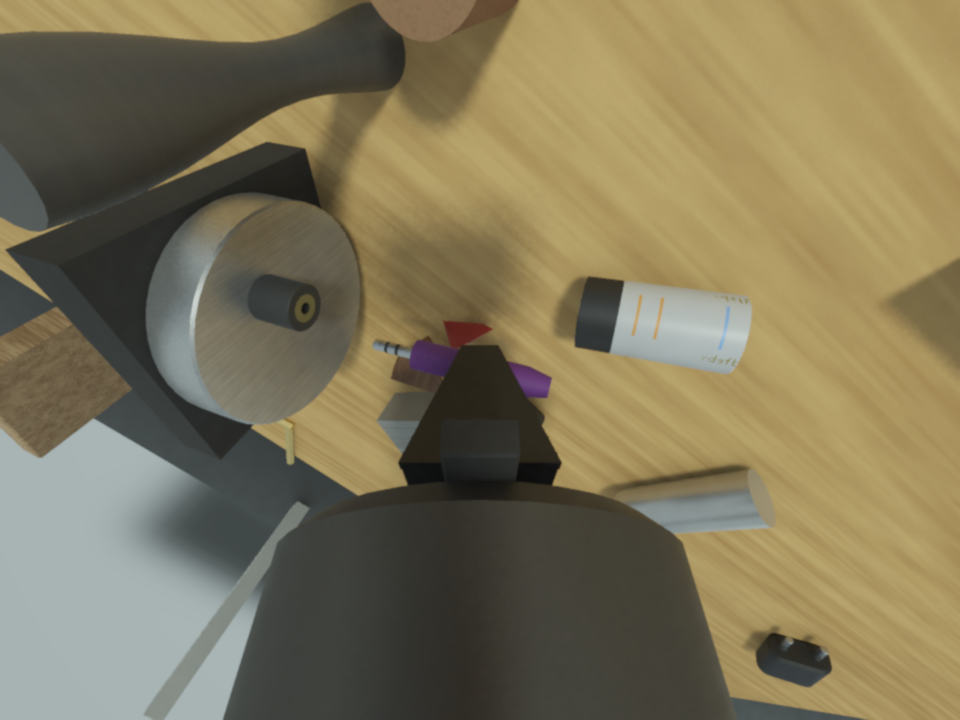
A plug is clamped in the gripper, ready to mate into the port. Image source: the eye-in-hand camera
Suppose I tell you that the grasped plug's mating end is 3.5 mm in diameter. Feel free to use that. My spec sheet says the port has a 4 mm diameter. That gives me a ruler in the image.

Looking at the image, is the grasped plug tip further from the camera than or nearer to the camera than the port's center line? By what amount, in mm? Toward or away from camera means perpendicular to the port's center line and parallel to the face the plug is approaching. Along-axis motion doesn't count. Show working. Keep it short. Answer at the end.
Tip at (374, 343), port at (305, 308)
Gap along the axis ≈ 26.8 mm
Pushed straight in, it lands at (302, 322)
Its miss has a component of 0.9 px further from the camera
Scale that way ≈ 2.05 px/mm
Offset = 0.9 / 2.05 = 0.4 mm
Final answer: Further, 0.4 mm

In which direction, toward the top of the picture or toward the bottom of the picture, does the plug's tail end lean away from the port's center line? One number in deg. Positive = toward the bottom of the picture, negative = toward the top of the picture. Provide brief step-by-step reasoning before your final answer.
Tip at (374, 343)
50 mm back along its center line: (531, 383)
If it were straight, that would be at (530, 389)
The difference has a component of 6.1 px toward the top of the picture
At about 3.51 px/mm, that's 6.1 / 3.51 = 1.7 mm
Its tail end leans asin(1.7 / 50) = 2° that way, so its tip points toward the bottom of the picture
Final answer: -2

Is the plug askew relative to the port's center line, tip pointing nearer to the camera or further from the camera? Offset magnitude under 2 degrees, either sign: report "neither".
neither

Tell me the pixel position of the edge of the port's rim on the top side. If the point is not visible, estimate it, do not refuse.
(307, 302)

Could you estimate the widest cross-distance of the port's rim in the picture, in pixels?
12 px

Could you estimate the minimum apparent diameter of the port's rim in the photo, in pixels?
8 px

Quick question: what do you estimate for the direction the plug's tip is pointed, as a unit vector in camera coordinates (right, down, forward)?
[-0.95, -0.23, 0.19]
